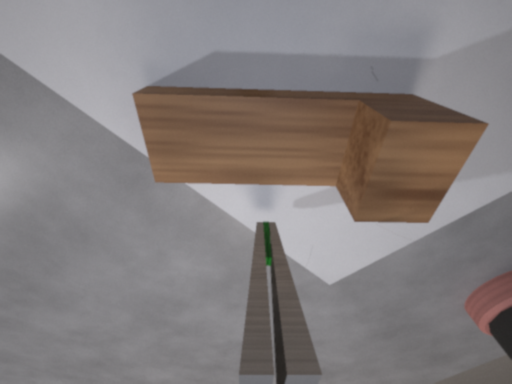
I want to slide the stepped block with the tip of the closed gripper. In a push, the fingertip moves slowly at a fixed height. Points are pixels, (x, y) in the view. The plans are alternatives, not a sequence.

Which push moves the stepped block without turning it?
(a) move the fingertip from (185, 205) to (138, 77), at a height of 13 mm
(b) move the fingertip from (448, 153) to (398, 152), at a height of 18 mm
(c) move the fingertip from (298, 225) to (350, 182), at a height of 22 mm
(b)
